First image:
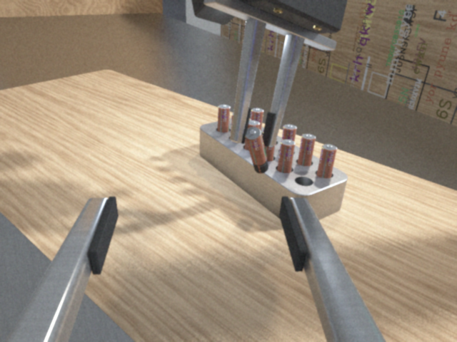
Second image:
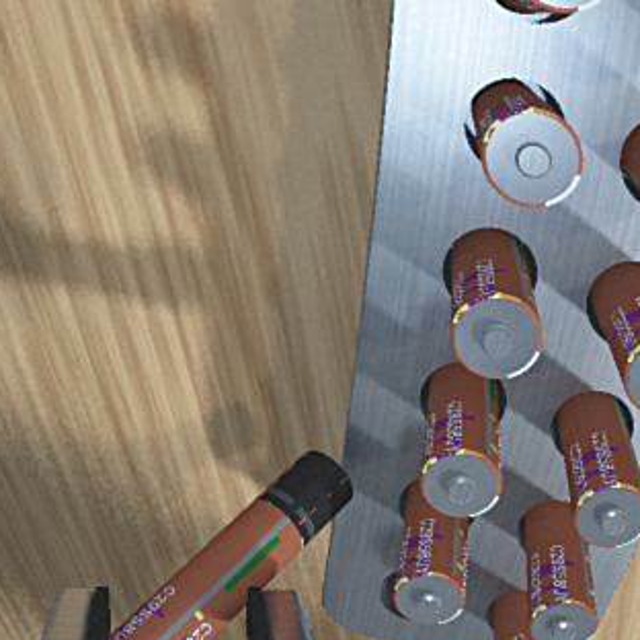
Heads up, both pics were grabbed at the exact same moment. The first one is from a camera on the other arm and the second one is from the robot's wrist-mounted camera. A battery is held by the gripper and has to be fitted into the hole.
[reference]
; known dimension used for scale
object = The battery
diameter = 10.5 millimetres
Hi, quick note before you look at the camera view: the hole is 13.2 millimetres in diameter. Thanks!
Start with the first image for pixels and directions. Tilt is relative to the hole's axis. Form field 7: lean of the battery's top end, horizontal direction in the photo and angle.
Left, 8°
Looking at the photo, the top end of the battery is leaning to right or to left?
left
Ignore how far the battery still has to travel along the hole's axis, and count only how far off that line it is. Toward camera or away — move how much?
5.2 mm toward the camera.
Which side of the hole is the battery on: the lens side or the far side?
the far side
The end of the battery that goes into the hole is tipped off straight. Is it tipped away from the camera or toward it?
away
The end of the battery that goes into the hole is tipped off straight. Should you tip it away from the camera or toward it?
toward
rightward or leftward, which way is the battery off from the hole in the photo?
leftward
